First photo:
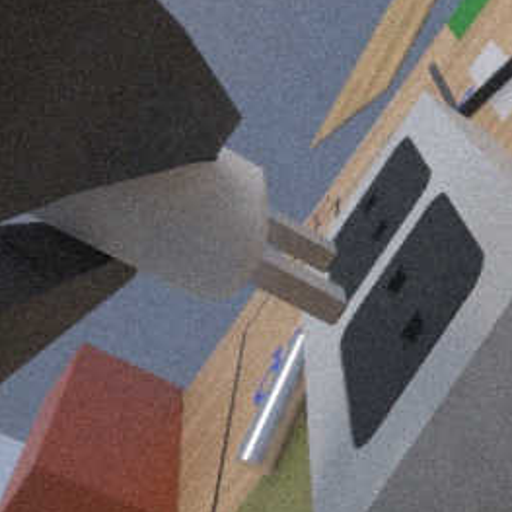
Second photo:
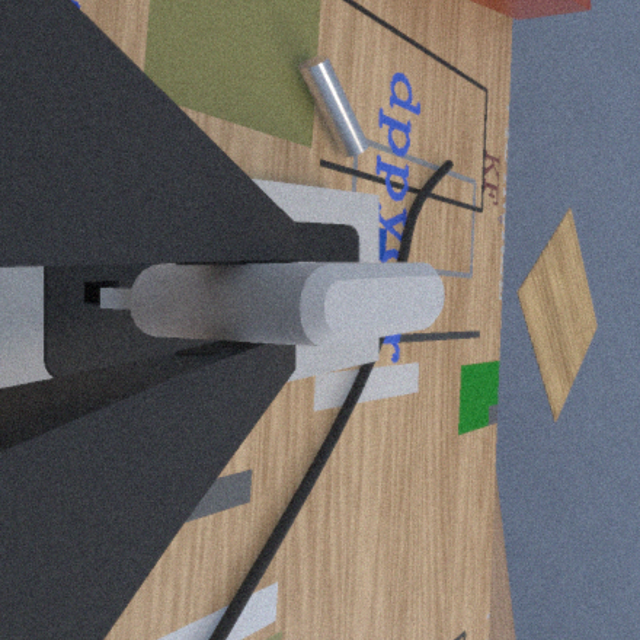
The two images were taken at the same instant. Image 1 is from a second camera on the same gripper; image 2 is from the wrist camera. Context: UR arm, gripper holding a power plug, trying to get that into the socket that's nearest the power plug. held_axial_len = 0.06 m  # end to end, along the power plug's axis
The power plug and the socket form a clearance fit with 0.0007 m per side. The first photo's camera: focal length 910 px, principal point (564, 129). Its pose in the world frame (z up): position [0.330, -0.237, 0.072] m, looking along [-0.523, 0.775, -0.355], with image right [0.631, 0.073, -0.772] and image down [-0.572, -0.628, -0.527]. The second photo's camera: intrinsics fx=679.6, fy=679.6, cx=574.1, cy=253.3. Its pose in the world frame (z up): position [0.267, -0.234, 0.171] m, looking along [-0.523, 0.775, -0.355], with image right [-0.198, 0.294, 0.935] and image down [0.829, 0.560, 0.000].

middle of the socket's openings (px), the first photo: (403, 305)
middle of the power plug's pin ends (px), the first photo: (335, 281)
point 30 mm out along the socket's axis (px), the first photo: (251, 222)
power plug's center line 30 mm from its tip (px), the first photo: (164, 189)
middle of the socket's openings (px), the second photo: (149, 290)
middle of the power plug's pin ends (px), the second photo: (164, 294)
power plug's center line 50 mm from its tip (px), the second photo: (350, 299)
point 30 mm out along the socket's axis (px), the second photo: (246, 293)
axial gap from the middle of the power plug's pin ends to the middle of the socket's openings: 14 mm
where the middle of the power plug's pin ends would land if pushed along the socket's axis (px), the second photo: (118, 292)
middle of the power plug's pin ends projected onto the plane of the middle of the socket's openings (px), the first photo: (409, 321)

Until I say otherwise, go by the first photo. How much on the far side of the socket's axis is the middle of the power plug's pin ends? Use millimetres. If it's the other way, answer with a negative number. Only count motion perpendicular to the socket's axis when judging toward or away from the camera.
-7

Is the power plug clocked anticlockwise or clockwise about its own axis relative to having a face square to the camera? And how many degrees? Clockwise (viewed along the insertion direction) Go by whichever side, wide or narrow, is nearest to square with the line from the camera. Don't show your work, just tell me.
clockwise, 16°

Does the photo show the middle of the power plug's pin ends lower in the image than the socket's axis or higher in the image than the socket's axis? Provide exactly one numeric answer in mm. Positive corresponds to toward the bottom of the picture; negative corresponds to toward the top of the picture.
2
